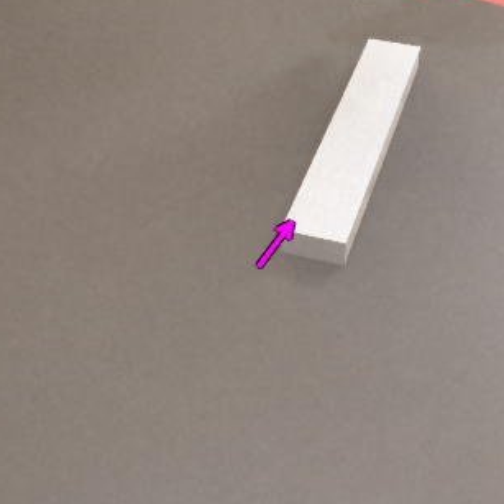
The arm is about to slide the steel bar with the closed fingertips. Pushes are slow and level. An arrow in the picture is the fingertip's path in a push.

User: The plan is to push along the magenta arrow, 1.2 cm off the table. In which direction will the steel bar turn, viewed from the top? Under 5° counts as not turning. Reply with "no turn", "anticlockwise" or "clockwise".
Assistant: no turn
